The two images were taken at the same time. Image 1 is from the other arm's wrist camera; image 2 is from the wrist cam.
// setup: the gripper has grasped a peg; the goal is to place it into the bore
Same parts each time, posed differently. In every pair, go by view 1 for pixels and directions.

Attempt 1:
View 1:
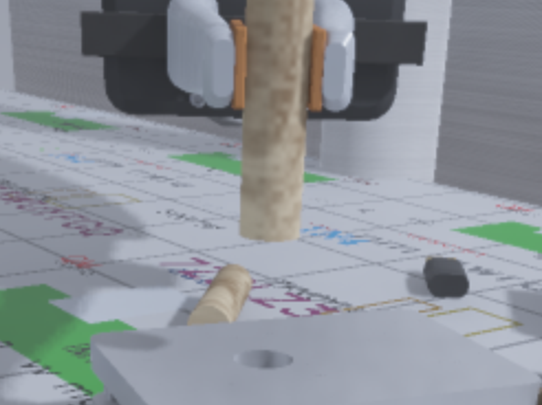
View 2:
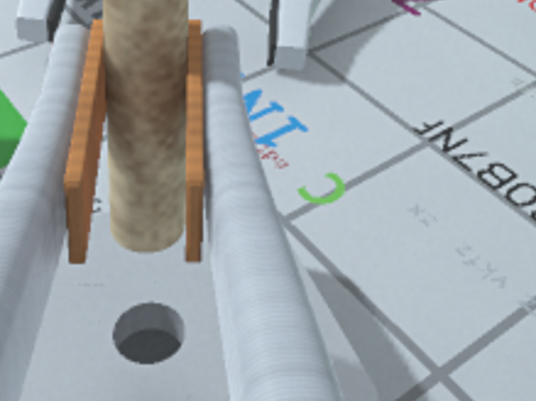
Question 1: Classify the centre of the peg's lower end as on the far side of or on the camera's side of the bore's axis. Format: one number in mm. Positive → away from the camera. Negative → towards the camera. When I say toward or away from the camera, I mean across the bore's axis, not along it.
0

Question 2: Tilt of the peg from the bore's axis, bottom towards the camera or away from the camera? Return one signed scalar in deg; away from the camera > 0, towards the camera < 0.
0

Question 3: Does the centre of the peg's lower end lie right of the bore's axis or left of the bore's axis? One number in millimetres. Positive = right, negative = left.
0

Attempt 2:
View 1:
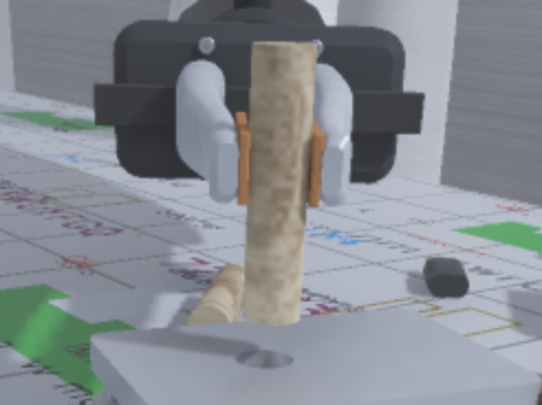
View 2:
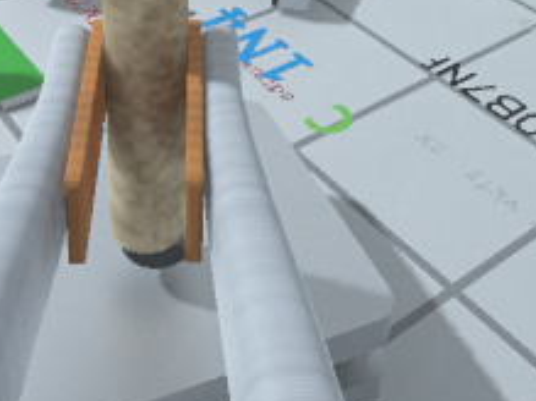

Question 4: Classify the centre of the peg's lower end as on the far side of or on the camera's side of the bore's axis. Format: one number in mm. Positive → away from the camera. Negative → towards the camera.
5

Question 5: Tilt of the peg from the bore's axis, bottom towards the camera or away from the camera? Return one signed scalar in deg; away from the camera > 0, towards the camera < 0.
0

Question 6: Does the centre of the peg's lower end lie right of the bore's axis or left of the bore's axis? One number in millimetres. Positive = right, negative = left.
1

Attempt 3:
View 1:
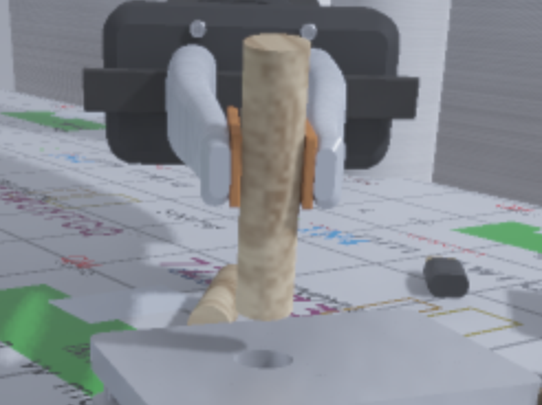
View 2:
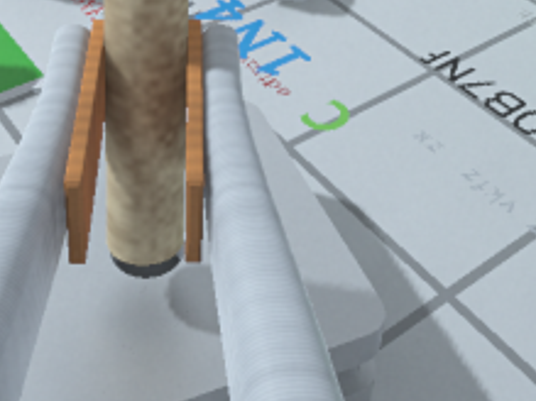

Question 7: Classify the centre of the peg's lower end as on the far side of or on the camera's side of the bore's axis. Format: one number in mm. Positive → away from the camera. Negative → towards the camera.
7

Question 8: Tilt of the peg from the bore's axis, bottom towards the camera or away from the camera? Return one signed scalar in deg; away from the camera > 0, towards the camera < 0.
10

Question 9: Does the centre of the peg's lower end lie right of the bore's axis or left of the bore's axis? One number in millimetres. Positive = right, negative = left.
0

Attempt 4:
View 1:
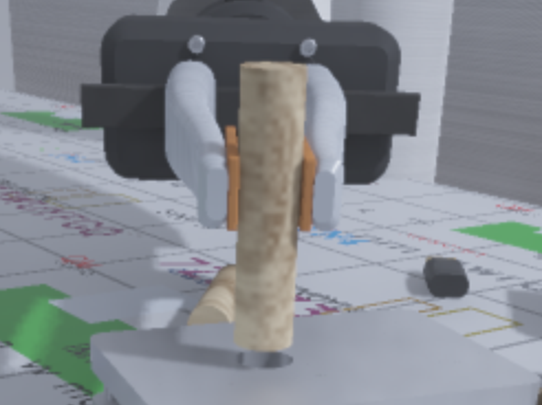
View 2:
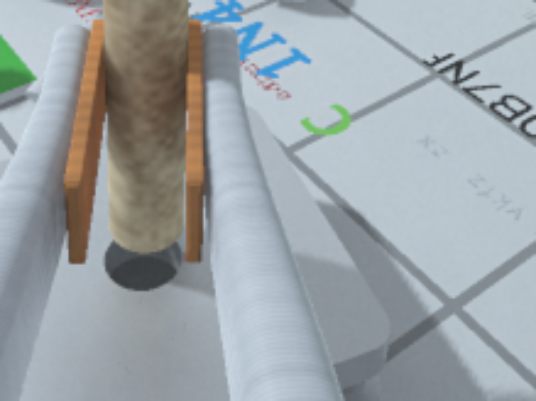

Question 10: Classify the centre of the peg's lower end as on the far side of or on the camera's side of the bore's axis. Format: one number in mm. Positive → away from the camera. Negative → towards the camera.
-3

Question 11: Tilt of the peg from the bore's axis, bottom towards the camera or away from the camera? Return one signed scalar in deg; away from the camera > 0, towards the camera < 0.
2

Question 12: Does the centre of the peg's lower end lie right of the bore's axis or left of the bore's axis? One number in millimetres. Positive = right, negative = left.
0
